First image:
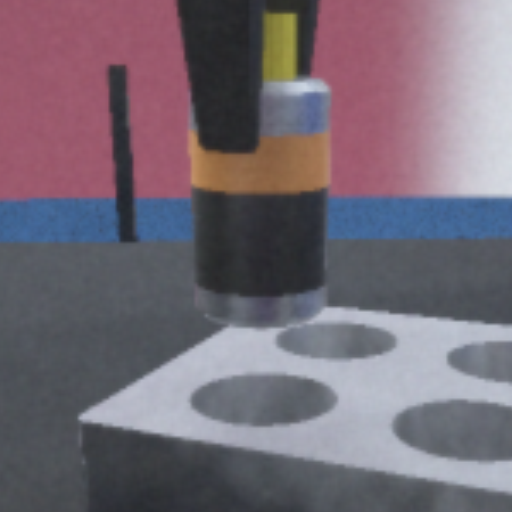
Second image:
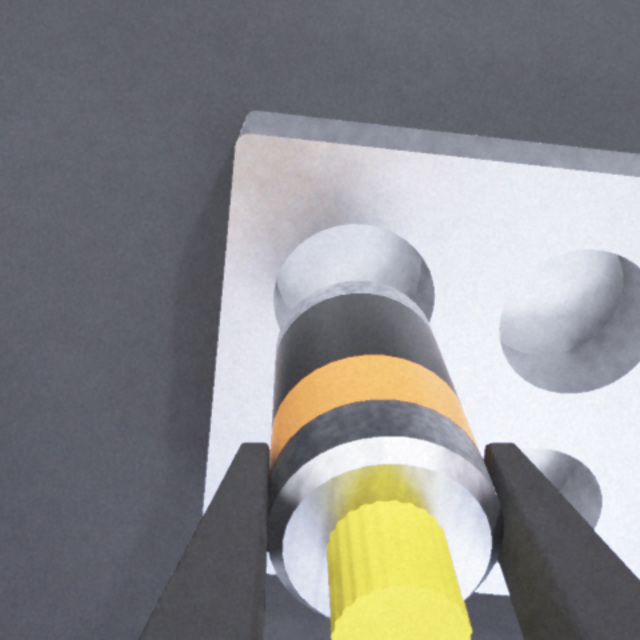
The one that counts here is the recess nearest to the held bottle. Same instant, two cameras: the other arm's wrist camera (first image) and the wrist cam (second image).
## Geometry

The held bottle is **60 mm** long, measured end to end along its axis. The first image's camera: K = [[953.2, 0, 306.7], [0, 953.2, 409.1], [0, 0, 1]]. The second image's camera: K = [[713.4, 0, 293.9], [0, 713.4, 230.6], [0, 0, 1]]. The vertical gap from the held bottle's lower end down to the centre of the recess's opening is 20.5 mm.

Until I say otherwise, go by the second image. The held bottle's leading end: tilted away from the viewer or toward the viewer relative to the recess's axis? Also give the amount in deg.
1° toward
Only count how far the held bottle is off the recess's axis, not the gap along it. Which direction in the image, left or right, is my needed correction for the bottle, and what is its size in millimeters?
Right, 1.6 mm
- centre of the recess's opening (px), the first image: [264, 397]
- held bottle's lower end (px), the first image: [260, 312]
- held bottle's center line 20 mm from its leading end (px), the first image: [260, 220]
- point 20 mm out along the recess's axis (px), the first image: [262, 312]
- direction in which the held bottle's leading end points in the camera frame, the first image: [-0.01, 0.93, 0.37]
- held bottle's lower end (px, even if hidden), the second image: [354, 348]
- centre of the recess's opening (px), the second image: [354, 300]
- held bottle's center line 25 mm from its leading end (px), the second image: [367, 430]
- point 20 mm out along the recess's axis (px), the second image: [362, 346]
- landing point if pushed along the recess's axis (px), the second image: [346, 301]
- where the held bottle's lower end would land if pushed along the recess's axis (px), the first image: [261, 400]
